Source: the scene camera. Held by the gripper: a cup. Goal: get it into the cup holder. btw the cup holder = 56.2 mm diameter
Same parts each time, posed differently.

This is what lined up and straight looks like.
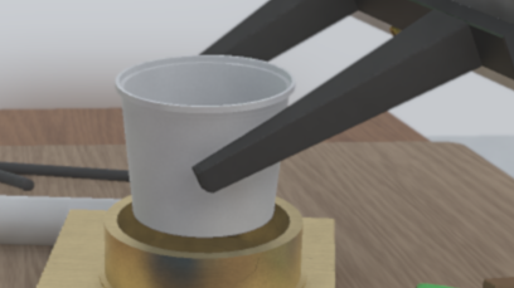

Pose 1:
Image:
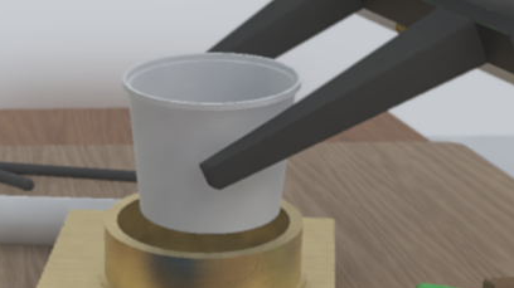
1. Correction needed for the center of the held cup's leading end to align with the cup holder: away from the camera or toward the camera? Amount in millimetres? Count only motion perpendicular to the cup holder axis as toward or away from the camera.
3.1 mm toward

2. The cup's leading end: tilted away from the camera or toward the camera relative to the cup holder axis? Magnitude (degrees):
0.0°

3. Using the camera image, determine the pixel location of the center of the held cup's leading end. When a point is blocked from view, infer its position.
(209, 206)

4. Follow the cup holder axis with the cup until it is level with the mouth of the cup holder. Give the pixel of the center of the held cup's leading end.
(209, 215)

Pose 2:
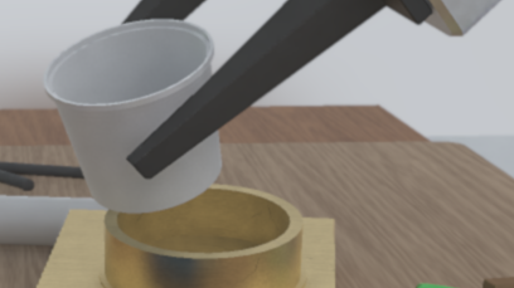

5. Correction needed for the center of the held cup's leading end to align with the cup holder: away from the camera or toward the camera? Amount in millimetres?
21.2 mm toward

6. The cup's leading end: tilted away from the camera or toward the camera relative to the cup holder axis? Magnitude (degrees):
11.2° away

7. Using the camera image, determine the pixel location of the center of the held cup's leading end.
(155, 175)

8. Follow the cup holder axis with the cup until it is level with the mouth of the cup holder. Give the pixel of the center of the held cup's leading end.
(155, 195)

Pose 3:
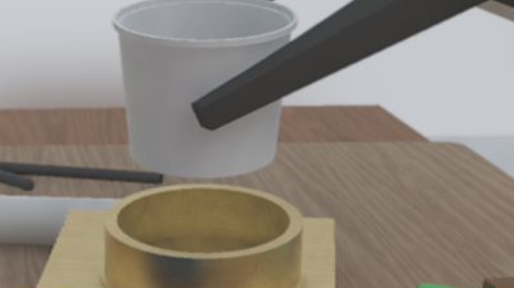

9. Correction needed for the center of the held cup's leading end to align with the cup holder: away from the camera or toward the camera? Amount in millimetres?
4.8 mm away

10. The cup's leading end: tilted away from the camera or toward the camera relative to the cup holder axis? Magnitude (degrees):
0.2° away

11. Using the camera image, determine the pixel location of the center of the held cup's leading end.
(202, 152)

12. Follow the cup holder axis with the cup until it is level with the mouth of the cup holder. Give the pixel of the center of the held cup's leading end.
(201, 224)

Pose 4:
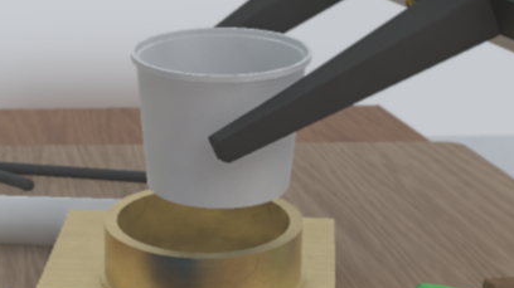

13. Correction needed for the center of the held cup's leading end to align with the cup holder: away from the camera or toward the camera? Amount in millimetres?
2.0 mm toward

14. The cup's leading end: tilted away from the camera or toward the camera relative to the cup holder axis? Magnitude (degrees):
0.1° toward

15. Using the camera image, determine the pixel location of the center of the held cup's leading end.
(217, 182)

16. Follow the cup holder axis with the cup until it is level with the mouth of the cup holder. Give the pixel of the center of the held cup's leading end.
(217, 216)

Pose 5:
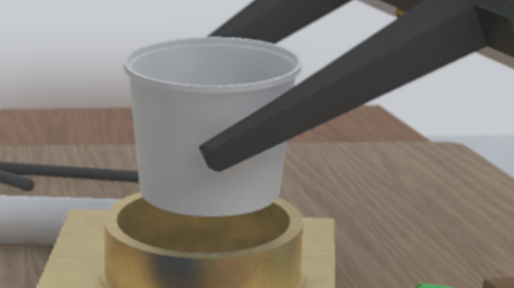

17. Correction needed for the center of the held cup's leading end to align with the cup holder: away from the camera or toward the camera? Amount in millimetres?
7.0 mm toward

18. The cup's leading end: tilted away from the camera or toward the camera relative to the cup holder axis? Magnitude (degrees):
0.0°

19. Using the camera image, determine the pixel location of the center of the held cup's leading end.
(209, 190)

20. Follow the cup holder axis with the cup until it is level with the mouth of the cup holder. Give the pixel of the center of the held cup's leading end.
(209, 210)

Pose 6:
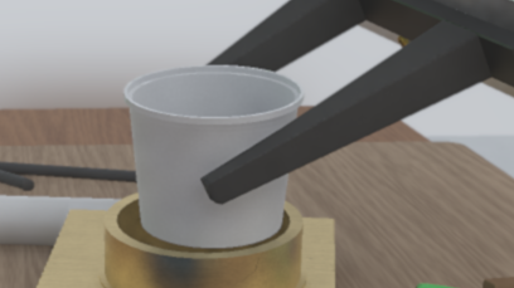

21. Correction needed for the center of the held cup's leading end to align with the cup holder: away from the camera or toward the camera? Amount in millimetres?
1.7 mm away

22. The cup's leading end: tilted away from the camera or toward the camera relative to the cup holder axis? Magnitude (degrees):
0.0°

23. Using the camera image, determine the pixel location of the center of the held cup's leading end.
(211, 220)

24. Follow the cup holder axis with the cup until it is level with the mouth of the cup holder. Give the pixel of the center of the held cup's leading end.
(211, 220)

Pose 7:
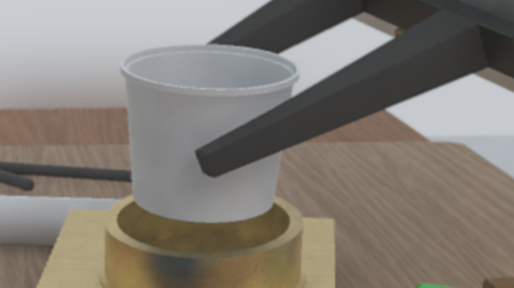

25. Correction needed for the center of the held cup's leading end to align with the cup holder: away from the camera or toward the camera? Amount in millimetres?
1.1 mm toward

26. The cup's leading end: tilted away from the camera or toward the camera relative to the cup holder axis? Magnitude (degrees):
1.8° toward

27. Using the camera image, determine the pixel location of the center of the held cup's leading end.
(202, 197)

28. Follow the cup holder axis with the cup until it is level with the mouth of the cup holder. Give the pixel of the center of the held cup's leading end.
(202, 217)
